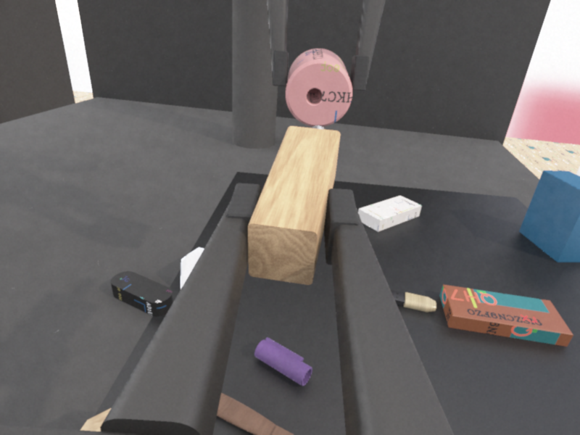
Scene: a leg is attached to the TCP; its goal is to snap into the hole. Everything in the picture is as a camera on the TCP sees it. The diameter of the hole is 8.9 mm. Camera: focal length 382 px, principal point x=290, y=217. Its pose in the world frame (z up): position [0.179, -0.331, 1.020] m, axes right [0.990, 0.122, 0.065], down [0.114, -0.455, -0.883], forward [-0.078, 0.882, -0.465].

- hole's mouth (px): x=314, y=96
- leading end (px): x=317, y=133
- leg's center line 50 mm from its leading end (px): x=302, y=183
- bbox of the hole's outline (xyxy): [306, 88, 322, 104]
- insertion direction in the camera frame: [0.04, -0.55, 0.84]
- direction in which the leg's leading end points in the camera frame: [0.17, -0.53, 0.83]
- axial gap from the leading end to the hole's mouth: 47.7 mm
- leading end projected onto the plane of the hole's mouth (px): x=315, y=102

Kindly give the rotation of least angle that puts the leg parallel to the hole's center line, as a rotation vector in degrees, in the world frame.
[0, -1, 7]

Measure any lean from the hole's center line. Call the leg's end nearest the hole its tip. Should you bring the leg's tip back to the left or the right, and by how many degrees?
The left, 7°

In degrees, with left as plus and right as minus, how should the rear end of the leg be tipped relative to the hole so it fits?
-7°

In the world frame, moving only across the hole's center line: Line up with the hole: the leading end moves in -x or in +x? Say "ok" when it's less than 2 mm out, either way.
ok

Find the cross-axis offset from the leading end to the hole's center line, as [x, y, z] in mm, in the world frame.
[-1.1, -0.4, 3.1]

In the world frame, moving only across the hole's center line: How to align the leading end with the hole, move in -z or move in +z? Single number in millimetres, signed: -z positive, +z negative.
-3.1

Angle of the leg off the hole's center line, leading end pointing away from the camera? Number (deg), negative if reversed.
1
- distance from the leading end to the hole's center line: 3.3 mm
